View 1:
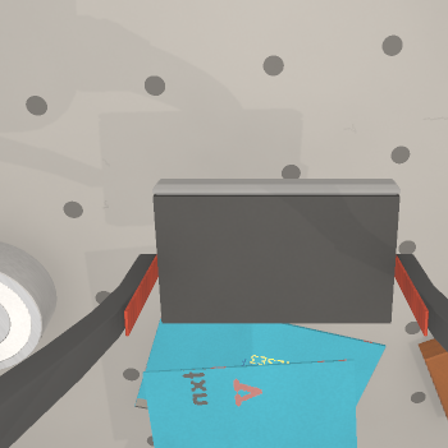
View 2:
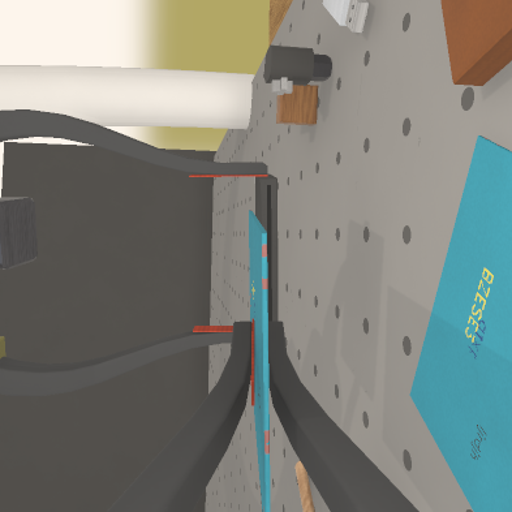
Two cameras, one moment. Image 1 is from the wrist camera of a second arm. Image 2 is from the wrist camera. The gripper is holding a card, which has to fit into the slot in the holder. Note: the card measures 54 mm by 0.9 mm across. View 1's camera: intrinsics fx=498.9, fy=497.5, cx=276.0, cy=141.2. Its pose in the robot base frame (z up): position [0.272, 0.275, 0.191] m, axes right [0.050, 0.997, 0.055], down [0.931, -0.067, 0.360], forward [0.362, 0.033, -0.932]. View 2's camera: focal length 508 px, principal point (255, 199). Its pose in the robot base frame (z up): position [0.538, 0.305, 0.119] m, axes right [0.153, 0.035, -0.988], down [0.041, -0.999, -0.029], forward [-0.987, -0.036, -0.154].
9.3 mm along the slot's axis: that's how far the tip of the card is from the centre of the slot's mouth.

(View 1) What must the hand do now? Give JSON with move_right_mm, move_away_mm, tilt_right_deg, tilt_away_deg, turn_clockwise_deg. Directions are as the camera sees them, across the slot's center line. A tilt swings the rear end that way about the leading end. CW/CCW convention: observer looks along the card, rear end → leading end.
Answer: {"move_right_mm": 7.5, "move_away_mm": 6.8, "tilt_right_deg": -4, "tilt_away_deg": 1, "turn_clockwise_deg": 0}
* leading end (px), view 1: (247, 365)
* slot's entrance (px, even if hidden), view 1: (276, 317)
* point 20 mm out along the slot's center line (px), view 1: (276, 381)
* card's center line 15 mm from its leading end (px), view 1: (252, 414)
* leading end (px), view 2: (251, 290)
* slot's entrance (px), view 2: (269, 262)
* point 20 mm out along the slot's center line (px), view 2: (274, 276)
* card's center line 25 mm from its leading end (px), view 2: (253, 308)
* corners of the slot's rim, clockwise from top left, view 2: (266, 187), (271, 187), (272, 335), (268, 335)
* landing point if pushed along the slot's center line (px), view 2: (249, 283)
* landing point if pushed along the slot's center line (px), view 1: (247, 334)
